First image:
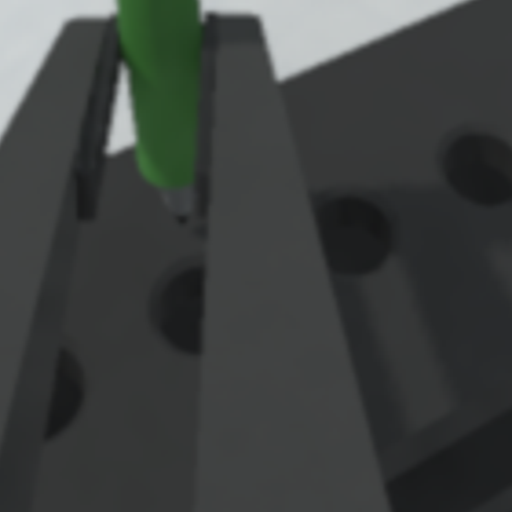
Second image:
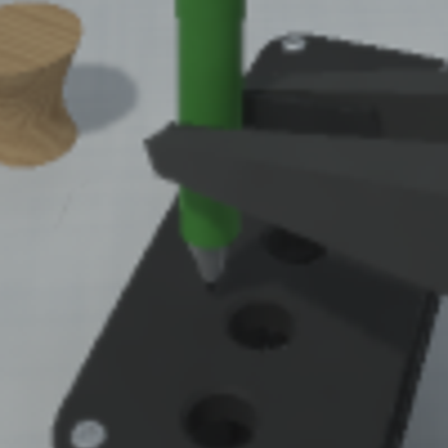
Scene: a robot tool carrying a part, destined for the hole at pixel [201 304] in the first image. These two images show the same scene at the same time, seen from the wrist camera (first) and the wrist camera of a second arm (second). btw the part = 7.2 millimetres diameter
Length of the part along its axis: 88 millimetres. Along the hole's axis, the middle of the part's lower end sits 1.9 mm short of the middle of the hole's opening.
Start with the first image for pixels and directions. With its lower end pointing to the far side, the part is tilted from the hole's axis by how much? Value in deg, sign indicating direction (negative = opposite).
3
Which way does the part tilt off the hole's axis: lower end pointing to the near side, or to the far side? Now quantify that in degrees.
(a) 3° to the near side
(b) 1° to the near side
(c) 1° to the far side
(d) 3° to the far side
d
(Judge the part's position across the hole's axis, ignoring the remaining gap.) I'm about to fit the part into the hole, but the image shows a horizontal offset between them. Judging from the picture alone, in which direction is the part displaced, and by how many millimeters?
Left, 1.4 mm.
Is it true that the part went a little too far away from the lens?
Yes
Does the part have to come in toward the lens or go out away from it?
in
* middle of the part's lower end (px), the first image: [182, 221]
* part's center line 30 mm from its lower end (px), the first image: [161, 32]
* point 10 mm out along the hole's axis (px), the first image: [198, 242]
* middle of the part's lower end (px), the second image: [210, 291]
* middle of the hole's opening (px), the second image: [262, 321]
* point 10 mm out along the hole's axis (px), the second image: [262, 266]
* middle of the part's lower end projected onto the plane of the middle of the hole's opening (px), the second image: [211, 301]
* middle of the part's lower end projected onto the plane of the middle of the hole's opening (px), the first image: [183, 233]
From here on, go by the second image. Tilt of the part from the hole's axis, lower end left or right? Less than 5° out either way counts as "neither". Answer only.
neither
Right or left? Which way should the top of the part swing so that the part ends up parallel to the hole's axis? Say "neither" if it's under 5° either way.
neither
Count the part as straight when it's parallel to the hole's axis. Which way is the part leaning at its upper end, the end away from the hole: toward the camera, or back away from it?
Toward the camera
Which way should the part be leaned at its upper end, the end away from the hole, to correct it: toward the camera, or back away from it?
Back away from it
